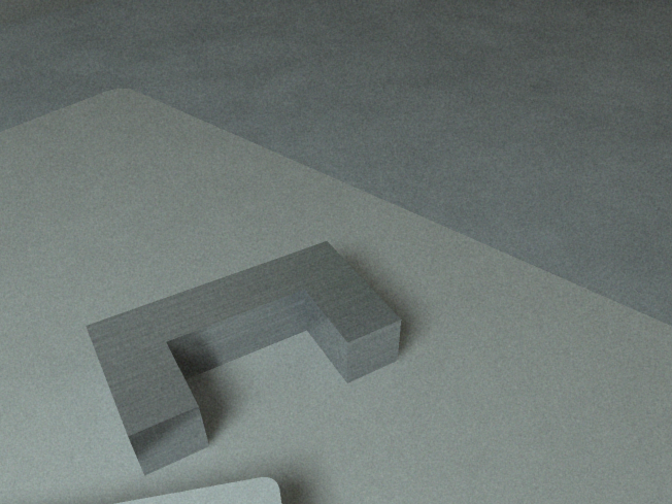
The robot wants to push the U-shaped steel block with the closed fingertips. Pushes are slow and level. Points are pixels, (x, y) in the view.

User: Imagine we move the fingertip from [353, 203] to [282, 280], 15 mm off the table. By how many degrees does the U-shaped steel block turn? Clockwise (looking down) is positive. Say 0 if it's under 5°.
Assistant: 14
